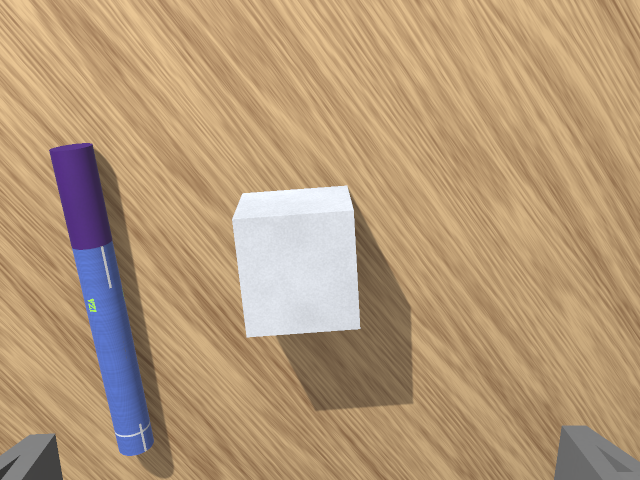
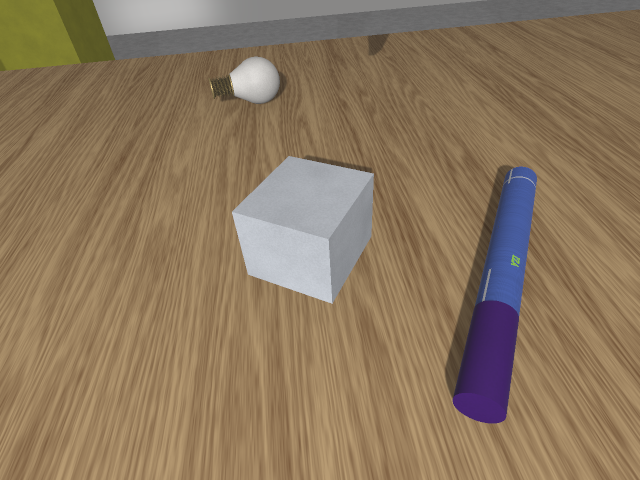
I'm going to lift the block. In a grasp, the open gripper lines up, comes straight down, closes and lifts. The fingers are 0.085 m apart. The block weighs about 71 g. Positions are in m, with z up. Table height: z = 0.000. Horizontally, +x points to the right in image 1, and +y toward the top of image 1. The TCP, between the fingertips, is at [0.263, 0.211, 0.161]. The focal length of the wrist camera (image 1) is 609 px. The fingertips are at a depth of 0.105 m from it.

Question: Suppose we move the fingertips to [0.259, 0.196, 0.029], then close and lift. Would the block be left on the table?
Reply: No

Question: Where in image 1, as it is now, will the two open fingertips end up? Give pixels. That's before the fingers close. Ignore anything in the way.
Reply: [187, 267] and [408, 265]

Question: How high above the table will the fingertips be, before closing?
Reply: 0.029 m
